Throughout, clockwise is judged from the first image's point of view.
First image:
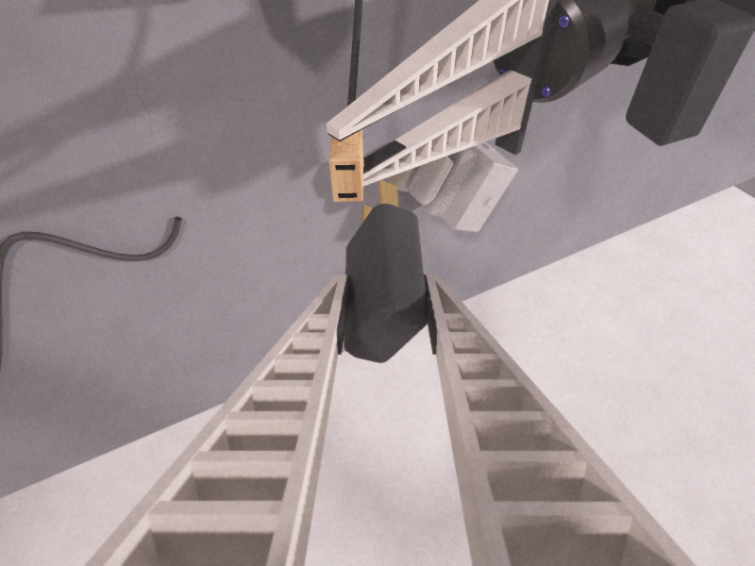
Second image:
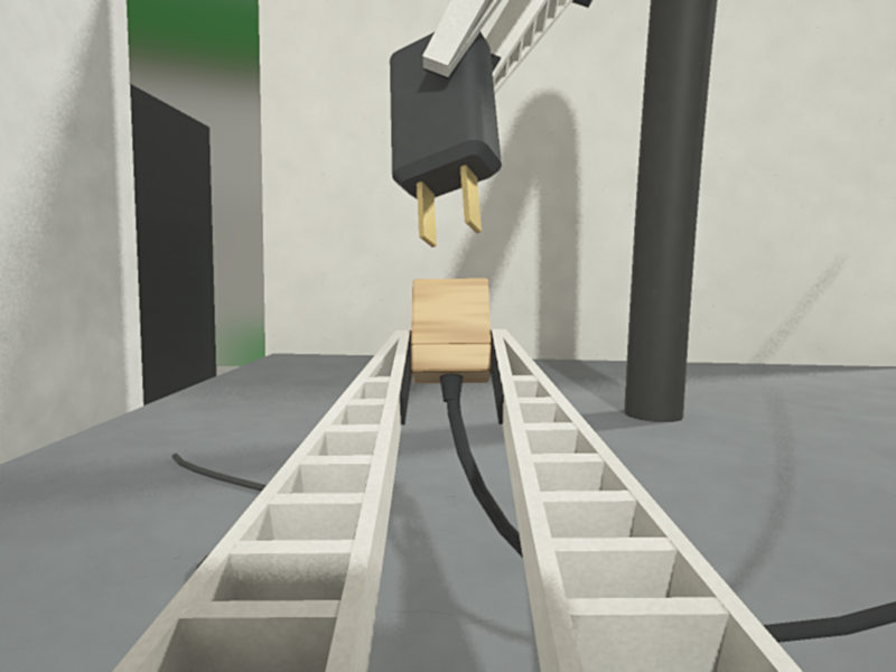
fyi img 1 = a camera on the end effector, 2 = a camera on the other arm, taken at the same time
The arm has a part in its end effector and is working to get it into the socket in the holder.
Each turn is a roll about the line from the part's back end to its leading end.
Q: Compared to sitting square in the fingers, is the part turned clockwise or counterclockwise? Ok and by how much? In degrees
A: 28° clockwise
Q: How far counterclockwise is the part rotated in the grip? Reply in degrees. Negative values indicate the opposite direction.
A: -28
